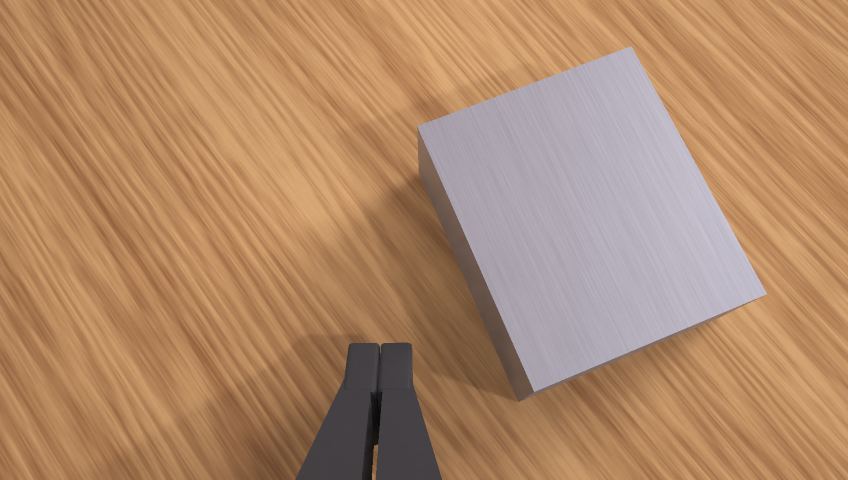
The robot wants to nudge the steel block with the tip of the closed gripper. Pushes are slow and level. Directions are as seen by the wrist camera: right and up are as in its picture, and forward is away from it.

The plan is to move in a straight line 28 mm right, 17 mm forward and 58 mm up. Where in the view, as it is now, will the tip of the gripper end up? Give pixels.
(501, 116)

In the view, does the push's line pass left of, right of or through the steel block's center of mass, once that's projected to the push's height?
Left of it

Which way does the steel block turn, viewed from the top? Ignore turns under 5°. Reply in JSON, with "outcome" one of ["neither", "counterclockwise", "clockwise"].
{"outcome": "clockwise"}

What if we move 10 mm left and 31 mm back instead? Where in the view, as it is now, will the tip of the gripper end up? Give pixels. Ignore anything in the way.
(317, 400)

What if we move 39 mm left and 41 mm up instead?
(203, 181)
